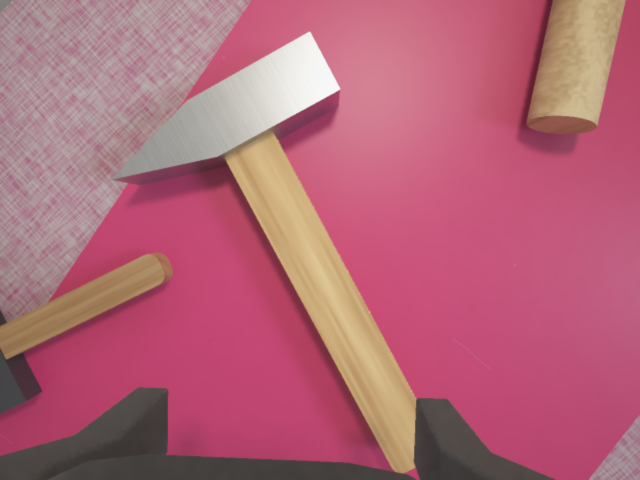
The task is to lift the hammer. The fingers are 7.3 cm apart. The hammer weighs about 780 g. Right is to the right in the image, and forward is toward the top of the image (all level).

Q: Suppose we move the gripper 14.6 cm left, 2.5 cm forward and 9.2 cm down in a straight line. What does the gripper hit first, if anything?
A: Nothing
